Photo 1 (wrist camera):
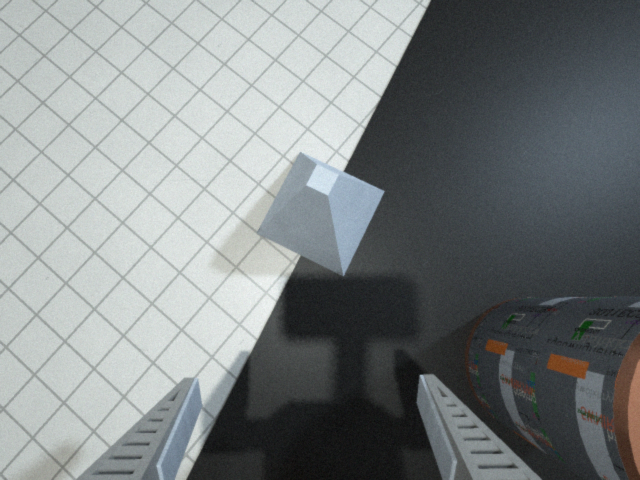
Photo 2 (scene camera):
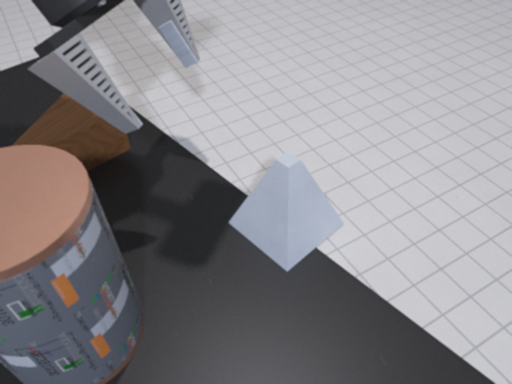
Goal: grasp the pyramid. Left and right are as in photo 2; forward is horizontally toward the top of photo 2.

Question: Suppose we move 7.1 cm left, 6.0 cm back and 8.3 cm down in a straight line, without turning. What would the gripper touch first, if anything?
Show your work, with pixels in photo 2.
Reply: Path of the gripper's tip: (166, 93) to (68, 253)
Height above the table: 8.8 cm to 0.4 cm
After 7.4 cm, a finger hits the can at (40, 219).
Answer: The can
